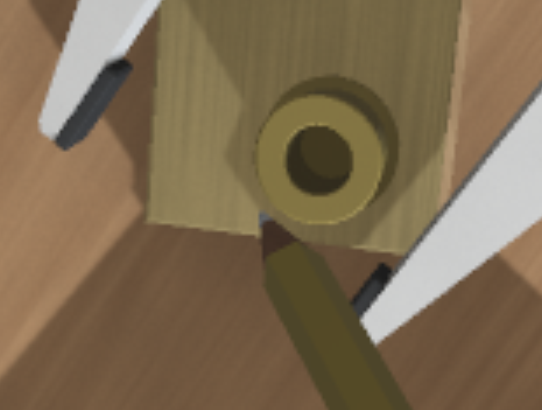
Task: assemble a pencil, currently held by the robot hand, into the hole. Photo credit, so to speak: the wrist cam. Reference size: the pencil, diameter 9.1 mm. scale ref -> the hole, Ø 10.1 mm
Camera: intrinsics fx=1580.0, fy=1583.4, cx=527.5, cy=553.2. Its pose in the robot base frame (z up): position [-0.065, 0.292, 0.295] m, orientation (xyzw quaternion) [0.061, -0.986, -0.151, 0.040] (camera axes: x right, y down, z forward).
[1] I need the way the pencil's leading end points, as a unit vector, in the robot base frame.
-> [0.40, -0.37, -0.84]
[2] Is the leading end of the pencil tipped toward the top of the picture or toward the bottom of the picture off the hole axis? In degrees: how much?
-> Up, 25°
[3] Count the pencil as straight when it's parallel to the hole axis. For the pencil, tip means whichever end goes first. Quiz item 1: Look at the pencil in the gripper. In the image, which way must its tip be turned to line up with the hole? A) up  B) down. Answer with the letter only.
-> B
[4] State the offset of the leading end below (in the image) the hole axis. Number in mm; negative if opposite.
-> +6.5
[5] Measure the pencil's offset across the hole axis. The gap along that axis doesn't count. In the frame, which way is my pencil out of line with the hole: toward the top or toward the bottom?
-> bottom
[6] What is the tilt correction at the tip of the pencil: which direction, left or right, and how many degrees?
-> Right, 20°
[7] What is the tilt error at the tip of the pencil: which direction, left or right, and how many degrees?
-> Left, 20°
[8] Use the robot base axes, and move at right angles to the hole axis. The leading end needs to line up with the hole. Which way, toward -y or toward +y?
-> -y
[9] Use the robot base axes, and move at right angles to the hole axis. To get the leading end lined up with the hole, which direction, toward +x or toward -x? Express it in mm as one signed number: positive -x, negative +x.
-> +6.4
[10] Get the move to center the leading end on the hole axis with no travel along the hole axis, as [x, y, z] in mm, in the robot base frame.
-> [-6.4, -7.4, 0.0]
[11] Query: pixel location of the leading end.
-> [261, 214]
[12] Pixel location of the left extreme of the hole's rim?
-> [284, 160]
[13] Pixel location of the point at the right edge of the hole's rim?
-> [351, 160]
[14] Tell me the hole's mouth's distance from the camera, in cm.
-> 24.5 cm
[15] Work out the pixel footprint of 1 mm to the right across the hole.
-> 6.7
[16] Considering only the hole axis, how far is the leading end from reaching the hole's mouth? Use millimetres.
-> Unclear from nearly end-on: probably 8 to 34 mm. A side view would help.
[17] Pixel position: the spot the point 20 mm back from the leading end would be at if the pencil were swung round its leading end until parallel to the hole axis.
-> [246, 229]
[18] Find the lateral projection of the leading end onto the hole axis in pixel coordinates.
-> [311, 166]
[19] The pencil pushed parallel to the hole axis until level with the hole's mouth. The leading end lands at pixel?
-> [270, 205]
